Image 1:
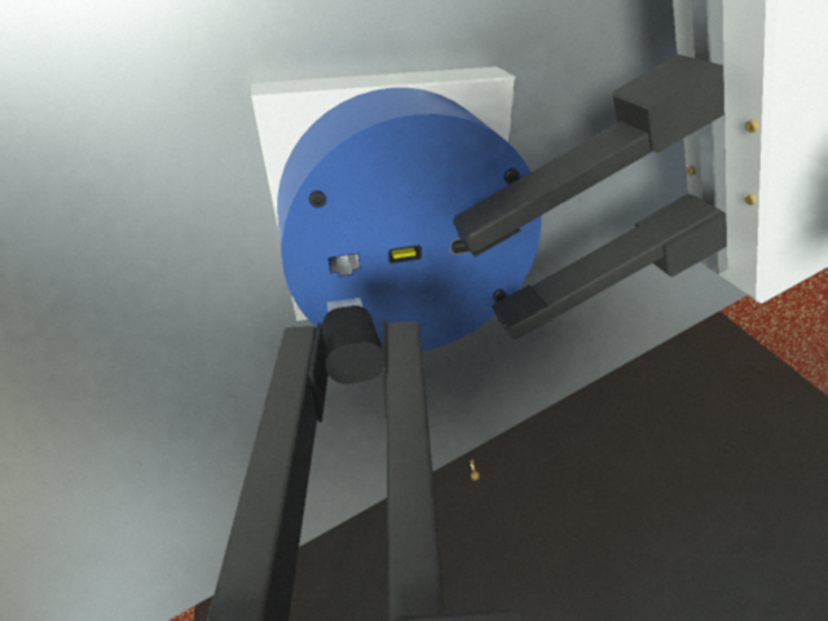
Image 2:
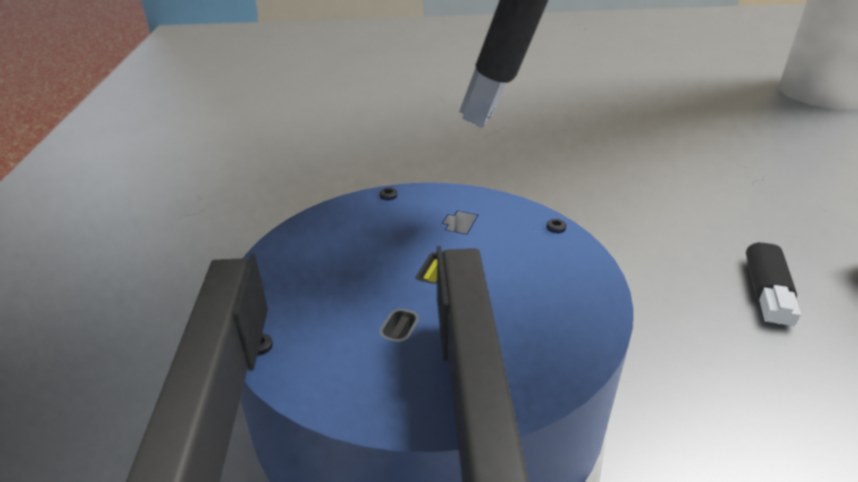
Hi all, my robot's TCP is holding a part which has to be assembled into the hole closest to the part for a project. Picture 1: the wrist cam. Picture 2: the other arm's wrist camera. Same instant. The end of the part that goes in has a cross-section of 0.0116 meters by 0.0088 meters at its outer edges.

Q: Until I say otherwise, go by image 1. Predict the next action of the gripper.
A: Swing the part's back end 18° farther from the camera, pivoting on its tip. Move the part 4.4 mm right and 3.0 mm farther from the camera. Then push it straight in.
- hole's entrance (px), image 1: (344, 263)
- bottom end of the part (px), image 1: (344, 308)
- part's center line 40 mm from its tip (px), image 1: (353, 351)
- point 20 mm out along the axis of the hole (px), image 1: (351, 289)
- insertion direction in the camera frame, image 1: [-0.27, -0.58, 0.77]
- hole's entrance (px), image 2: (461, 222)
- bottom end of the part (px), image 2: (477, 117)
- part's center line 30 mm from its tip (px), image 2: (516, 20)
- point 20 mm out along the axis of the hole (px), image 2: (463, 168)
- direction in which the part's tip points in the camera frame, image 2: [-0.30, 0.75, 0.60]
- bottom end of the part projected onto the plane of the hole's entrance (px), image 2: (473, 216)
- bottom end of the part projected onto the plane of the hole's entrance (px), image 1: (332, 259)

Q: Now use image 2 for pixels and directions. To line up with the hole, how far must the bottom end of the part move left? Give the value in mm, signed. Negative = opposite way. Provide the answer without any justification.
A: +3.7
